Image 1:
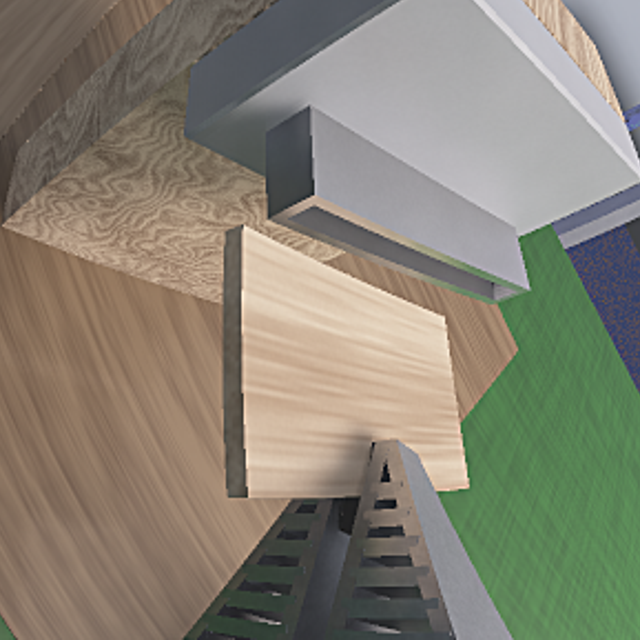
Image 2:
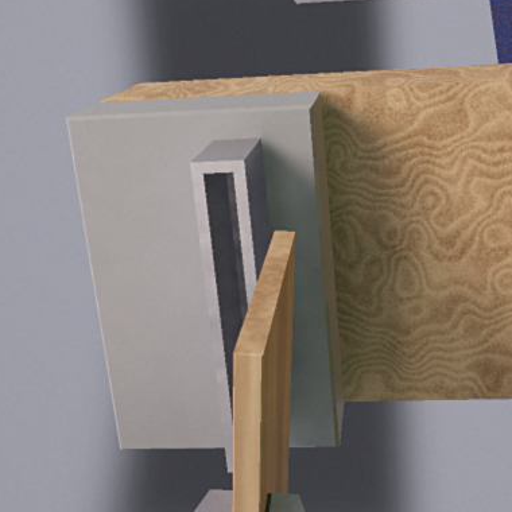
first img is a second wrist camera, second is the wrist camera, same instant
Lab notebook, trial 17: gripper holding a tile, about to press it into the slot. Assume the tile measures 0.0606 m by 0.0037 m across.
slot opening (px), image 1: (424, 264)
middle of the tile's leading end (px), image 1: (355, 283)
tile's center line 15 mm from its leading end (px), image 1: (362, 366)
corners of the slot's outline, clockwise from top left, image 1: (287, 218), (314, 205), (517, 291), (495, 300)
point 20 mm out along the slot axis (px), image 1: (441, 369)
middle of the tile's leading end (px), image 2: (281, 377)
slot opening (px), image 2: (235, 325)
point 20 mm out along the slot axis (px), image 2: (205, 393)
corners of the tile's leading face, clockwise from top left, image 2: (275, 230), (295, 231), (287, 509), (269, 508)
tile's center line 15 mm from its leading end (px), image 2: (270, 434)
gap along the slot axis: 3.1 mm
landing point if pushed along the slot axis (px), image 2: (284, 367)
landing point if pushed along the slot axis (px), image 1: (353, 267)
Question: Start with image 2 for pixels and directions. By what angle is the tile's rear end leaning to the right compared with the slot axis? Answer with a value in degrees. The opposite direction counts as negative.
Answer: 2
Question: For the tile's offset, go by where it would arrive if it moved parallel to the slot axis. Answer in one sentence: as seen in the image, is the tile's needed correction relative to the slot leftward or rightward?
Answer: Its needed correction is leftward.
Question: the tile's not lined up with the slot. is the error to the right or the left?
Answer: to the right
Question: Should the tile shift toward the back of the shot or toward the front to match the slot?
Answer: Toward the front
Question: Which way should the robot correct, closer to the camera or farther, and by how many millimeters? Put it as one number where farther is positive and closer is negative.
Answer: -5.3 mm
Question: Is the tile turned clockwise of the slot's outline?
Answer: Yes.
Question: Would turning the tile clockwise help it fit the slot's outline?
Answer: No.
